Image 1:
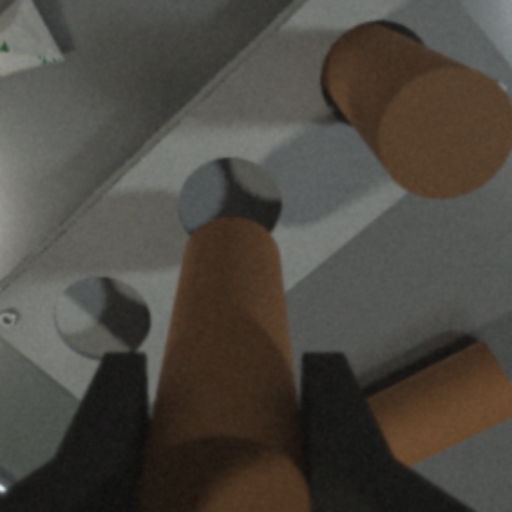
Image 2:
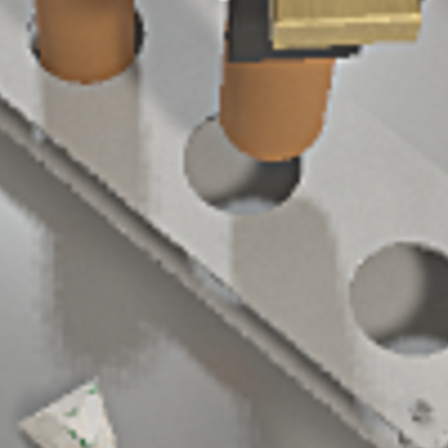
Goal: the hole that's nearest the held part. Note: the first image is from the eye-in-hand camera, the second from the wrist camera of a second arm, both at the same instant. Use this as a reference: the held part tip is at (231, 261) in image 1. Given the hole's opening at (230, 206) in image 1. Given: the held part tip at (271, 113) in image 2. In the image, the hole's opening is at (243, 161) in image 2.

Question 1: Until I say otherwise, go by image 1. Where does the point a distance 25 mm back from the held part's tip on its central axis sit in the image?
(229, 330)
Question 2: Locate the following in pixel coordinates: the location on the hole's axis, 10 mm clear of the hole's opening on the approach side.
(230, 224)
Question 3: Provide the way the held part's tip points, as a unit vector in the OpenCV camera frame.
[0.03, -0.33, 0.94]
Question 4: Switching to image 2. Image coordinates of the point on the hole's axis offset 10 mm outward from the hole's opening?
(245, 136)
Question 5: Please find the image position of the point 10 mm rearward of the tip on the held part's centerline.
(275, 88)
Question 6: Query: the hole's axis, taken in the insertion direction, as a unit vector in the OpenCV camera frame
[0.00, 0.44, 0.90]
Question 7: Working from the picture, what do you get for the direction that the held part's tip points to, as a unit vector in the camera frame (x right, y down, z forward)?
[0.00, 0.42, 0.91]
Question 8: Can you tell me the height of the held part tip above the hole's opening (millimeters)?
18.3
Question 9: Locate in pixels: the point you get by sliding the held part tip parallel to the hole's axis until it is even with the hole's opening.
(266, 159)
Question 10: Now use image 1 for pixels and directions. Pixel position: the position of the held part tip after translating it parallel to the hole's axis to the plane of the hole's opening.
(230, 225)
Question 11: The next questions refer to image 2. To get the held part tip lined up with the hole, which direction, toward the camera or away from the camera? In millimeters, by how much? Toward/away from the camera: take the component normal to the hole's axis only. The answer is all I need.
1.0 mm toward
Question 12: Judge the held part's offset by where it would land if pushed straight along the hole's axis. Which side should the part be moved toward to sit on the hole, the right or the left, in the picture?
left
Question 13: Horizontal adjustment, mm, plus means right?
-4.4 mm
